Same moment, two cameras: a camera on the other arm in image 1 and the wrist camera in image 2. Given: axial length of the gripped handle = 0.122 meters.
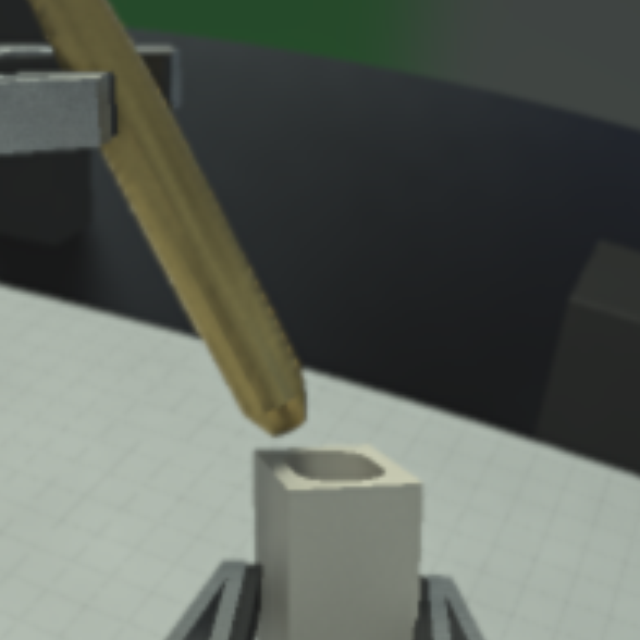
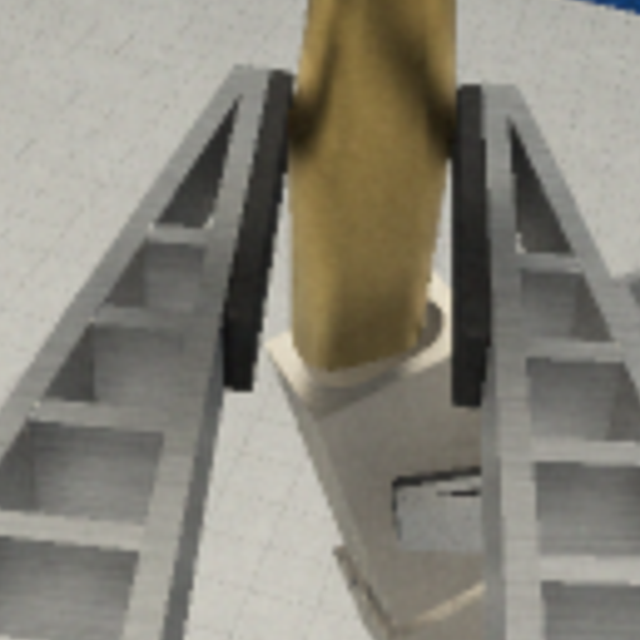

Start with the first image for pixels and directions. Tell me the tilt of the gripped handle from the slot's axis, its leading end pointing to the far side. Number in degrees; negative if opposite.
11

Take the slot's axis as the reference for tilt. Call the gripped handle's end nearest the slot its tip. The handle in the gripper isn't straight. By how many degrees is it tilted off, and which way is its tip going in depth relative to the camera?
11°, tip away from the camera

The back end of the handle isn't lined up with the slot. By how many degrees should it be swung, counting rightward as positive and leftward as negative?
+25°

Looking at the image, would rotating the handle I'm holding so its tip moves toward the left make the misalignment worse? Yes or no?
No

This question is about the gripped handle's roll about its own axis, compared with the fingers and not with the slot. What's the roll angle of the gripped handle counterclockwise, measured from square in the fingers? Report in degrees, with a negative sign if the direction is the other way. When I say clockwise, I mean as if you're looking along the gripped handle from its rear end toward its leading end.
21

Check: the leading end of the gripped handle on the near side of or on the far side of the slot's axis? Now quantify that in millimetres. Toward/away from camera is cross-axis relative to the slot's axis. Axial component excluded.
1.7 mm to the far side

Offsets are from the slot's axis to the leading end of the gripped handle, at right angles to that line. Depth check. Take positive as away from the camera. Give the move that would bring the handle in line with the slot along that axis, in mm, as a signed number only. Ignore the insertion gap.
-1.7

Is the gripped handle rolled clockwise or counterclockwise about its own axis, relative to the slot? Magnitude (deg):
10° clockwise

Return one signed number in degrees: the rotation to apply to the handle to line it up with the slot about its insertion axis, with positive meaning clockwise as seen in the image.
-10
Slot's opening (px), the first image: [332, 465]
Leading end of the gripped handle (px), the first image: [287, 421]
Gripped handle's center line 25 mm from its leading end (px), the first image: [184, 221]
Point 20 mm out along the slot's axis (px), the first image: [334, 284]
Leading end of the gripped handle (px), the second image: [356, 344]
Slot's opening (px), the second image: [373, 339]
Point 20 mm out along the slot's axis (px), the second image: [325, 191]
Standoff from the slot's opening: 4.6 mm
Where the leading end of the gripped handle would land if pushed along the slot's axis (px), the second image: [367, 376]
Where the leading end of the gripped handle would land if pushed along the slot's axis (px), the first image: [287, 461]
